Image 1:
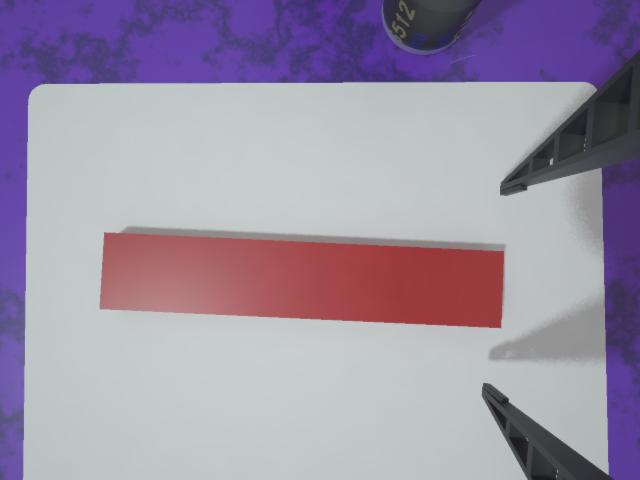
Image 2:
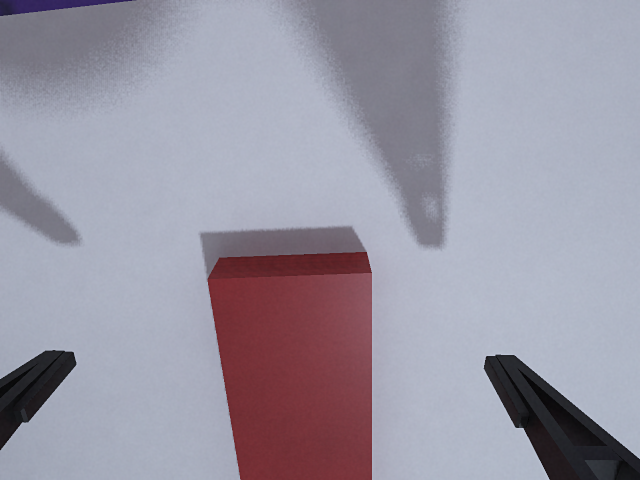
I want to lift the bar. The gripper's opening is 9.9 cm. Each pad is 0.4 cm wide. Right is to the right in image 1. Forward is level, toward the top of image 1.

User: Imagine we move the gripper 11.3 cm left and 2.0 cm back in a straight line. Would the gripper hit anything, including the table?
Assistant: No
